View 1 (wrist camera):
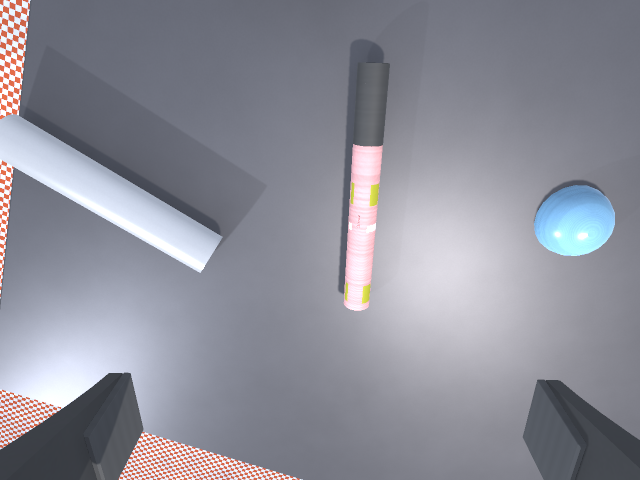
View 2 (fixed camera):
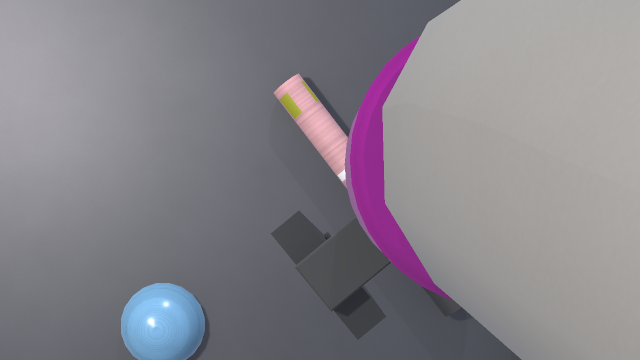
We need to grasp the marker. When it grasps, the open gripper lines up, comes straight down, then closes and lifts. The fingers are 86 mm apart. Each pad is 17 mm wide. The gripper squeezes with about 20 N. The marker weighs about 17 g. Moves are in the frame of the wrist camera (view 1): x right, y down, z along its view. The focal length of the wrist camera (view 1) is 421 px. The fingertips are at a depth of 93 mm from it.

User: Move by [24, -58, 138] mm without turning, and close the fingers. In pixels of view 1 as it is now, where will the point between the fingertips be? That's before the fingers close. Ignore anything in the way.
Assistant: [367, 200]

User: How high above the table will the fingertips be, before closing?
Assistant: 15 mm

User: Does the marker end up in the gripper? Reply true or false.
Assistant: false

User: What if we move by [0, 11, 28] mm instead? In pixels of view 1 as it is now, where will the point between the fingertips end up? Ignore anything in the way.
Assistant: [326, 405]

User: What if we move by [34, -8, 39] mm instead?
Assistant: [436, 331]

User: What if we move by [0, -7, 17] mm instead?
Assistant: [329, 353]

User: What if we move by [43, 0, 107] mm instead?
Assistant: [416, 316]

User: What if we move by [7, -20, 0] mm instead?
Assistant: [363, 313]

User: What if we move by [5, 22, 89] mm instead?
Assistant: [337, 374]

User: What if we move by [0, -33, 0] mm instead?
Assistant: [330, 253]

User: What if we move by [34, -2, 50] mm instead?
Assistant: [427, 342]
